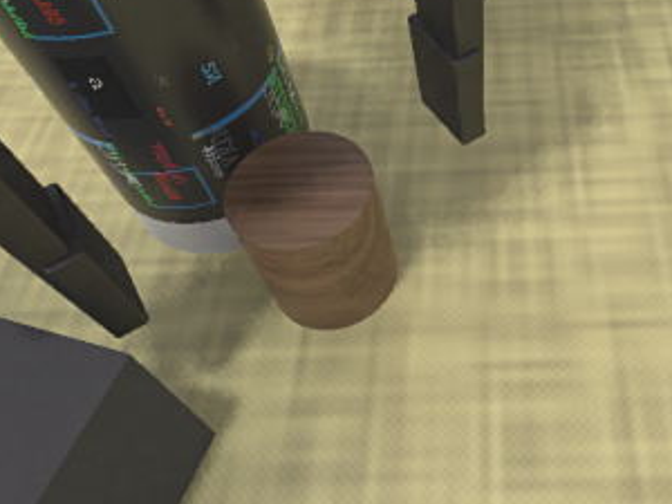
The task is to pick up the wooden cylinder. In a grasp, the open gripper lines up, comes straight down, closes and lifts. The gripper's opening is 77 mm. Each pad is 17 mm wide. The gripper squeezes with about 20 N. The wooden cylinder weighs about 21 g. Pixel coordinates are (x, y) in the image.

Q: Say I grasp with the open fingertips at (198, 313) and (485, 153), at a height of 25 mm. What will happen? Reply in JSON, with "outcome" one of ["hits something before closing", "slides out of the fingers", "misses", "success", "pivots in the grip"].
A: {"outcome": "success"}
